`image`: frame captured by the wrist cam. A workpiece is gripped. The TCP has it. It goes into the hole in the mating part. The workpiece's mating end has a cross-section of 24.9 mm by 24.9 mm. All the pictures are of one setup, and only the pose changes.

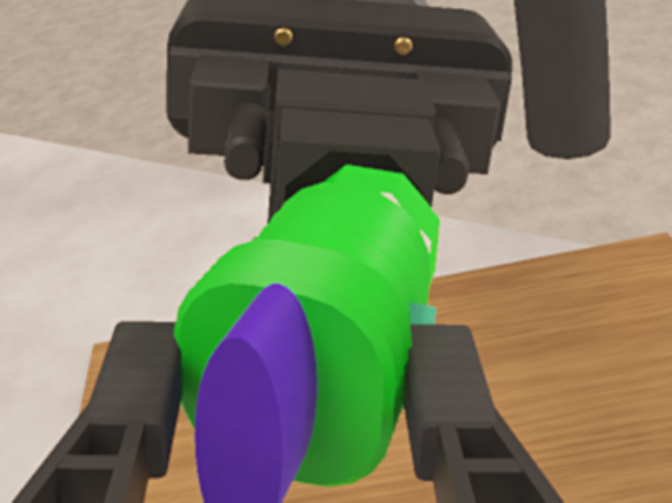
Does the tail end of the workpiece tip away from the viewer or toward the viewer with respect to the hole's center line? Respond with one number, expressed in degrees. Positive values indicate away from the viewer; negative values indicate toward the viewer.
-6
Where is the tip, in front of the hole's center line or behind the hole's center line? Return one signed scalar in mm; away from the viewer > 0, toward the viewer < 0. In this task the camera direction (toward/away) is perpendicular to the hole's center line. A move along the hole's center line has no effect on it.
-6.2
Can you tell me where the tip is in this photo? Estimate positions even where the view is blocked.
(372, 229)
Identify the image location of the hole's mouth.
(352, 216)
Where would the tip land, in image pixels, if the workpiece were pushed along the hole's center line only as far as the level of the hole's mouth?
(365, 187)
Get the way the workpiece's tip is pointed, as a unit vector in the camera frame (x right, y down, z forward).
[0.32, -0.29, 0.90]
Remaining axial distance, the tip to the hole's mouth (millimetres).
17.5 mm

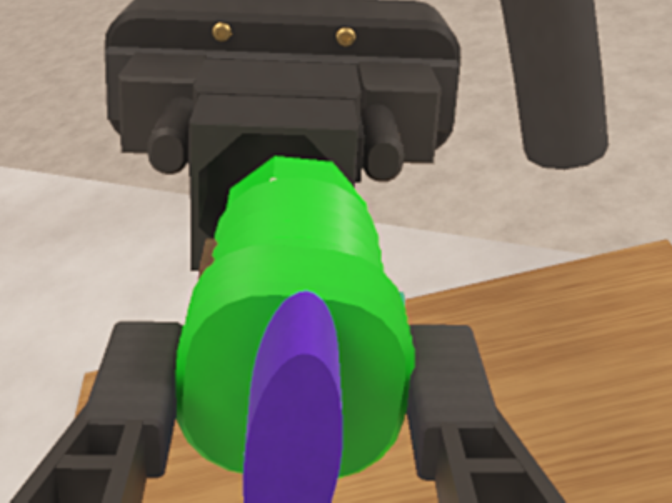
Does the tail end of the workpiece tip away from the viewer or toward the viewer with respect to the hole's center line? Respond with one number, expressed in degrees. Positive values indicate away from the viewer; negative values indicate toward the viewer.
1
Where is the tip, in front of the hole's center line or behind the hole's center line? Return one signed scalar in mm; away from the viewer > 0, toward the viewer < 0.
-1.5
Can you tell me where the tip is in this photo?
(296, 218)
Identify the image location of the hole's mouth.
(271, 202)
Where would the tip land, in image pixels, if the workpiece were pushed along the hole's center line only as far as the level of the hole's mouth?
(296, 197)
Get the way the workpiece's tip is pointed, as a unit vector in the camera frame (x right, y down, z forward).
[-0.01, -0.34, 0.94]
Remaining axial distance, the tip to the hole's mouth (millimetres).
9.2 mm

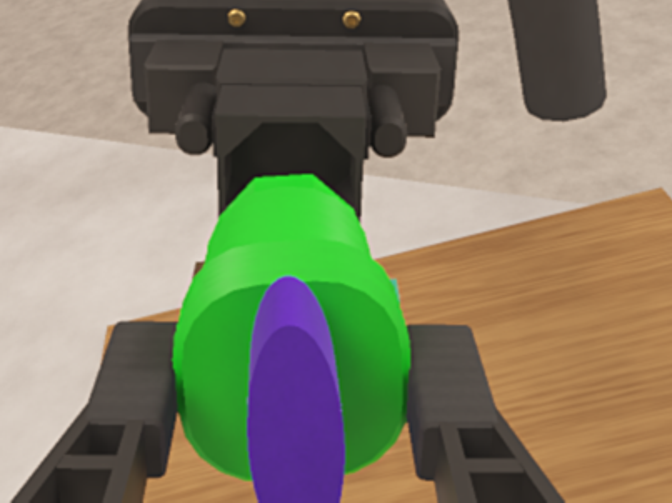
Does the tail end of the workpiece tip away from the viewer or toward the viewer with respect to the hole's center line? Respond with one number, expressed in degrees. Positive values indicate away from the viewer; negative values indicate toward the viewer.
-9
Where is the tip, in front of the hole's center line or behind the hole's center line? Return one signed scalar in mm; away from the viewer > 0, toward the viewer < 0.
-3.5
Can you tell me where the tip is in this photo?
(287, 237)
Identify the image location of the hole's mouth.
(290, 182)
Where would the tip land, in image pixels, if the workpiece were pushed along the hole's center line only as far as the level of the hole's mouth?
(289, 168)
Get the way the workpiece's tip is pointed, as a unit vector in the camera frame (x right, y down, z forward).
[-0.04, -0.24, 0.97]
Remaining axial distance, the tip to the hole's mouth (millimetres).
28.9 mm

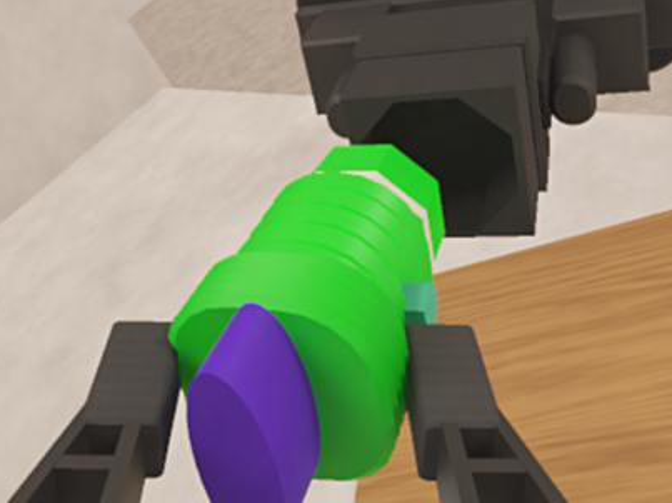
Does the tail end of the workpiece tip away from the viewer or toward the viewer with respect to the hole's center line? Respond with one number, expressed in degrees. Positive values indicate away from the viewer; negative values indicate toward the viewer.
0
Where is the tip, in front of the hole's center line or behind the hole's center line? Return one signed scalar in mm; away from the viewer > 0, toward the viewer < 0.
4.8
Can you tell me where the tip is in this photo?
(374, 203)
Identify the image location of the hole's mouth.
(437, 168)
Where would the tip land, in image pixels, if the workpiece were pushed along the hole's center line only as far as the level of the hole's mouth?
(386, 173)
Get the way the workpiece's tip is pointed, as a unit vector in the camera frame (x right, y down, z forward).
[0.33, -0.42, 0.84]
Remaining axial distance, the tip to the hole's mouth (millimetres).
10.4 mm

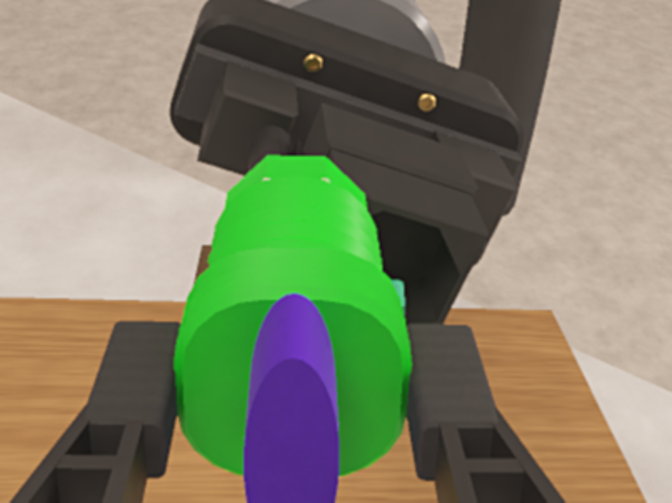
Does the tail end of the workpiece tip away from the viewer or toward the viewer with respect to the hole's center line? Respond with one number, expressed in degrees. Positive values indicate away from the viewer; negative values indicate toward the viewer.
-1
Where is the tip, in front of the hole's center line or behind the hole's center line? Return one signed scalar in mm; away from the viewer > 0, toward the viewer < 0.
-20.3
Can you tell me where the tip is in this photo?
(295, 214)
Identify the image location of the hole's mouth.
(383, 278)
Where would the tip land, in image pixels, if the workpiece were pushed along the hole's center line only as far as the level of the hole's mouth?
(294, 200)
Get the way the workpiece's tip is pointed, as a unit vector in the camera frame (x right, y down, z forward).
[-0.01, -0.36, 0.93]
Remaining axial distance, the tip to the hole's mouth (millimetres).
5.4 mm

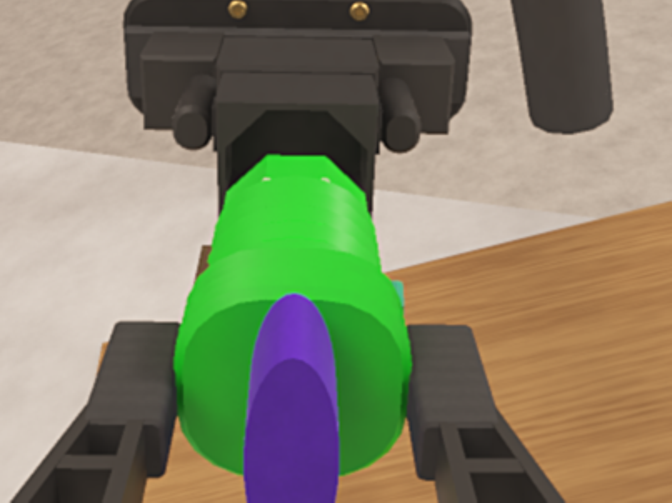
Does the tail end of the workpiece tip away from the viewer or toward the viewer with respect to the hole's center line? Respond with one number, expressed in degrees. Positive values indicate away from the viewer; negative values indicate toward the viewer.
0
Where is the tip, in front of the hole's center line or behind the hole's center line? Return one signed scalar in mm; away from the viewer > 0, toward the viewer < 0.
0.0
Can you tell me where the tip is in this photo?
(295, 214)
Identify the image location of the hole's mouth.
(296, 175)
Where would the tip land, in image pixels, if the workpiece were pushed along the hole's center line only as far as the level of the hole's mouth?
(296, 175)
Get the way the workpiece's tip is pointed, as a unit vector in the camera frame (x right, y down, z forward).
[-0.01, -0.36, 0.93]
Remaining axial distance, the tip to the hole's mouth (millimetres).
16.6 mm

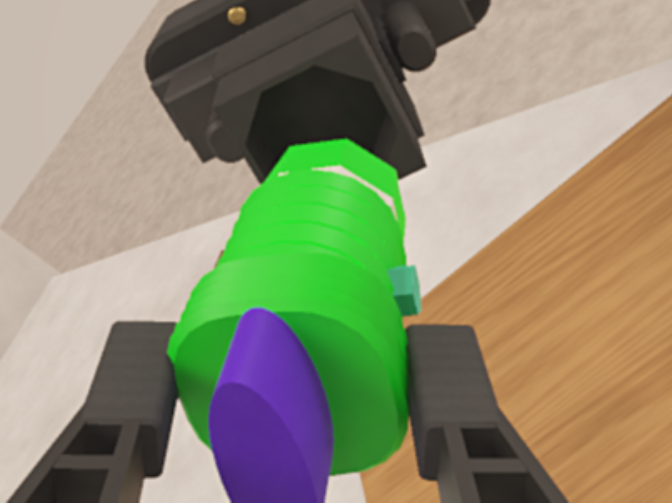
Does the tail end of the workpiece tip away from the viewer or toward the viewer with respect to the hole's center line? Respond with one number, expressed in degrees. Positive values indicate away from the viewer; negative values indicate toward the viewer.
5
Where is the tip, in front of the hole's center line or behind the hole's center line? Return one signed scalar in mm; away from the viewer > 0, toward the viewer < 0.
4.5
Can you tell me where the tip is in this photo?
(334, 199)
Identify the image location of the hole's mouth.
(321, 138)
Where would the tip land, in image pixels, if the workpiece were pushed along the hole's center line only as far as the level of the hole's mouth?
(331, 157)
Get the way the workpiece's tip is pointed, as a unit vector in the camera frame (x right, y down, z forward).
[0.16, -0.44, 0.88]
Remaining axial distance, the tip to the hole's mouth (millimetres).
18.2 mm

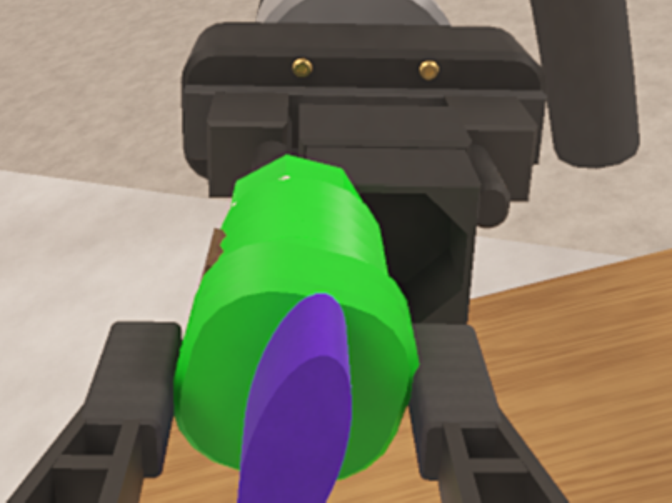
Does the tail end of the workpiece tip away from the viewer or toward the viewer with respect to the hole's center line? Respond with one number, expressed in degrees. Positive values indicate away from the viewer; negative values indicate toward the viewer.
0
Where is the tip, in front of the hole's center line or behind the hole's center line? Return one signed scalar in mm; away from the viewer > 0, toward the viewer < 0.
-11.2
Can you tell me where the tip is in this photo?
(296, 218)
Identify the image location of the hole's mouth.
(390, 261)
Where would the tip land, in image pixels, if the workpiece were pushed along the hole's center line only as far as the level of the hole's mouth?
(296, 217)
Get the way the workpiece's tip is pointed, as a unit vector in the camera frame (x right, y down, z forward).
[-0.01, -0.33, 0.94]
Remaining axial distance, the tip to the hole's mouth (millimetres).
0.7 mm
